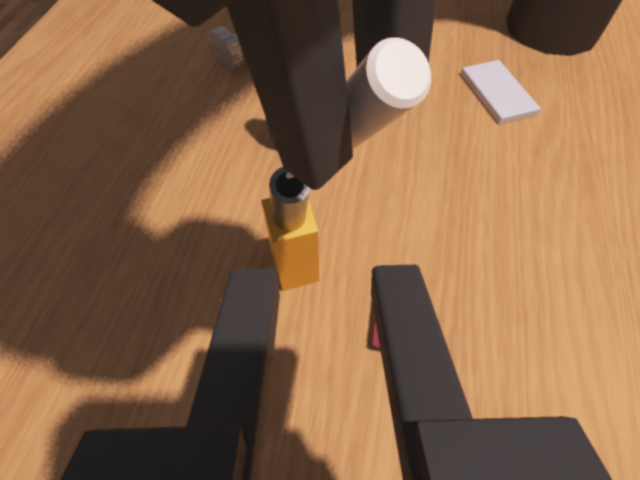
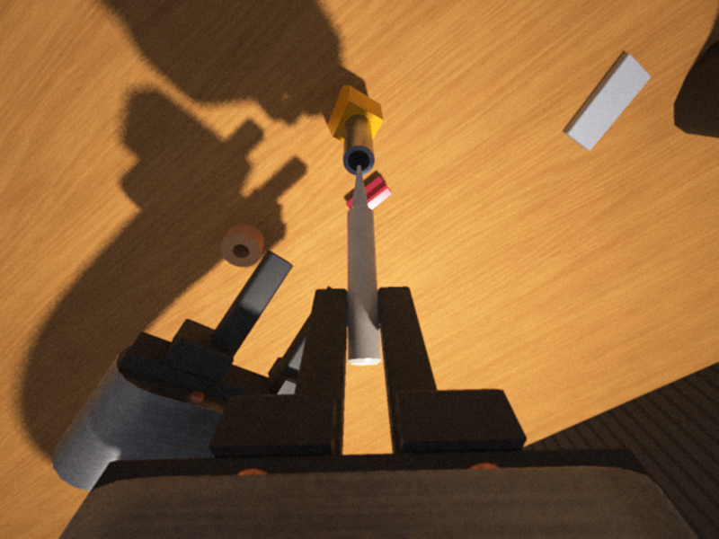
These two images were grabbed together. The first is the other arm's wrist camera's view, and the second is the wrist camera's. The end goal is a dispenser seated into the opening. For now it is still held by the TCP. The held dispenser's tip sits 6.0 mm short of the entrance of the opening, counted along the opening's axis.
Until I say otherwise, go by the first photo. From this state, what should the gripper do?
Tilt the dispenser's back end 11.9° to the left and 12.4° further from the camera, pivoting on its tip. Then push it straight in.

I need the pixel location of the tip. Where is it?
(288, 176)

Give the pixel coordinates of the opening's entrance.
(289, 184)

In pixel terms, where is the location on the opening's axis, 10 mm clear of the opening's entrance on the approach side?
(289, 172)

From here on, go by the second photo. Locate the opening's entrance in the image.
(358, 161)

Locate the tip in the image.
(359, 166)

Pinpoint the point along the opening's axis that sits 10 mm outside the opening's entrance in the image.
(359, 173)

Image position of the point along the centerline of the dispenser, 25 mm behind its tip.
(360, 215)

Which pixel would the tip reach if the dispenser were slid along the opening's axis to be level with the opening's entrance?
(358, 159)

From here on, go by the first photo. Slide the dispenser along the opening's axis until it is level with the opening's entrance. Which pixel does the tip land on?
(288, 183)

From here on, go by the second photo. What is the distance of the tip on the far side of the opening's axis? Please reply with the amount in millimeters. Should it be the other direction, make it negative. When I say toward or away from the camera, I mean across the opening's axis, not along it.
-1

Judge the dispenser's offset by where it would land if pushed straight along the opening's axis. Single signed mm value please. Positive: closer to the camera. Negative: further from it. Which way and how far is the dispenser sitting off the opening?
1
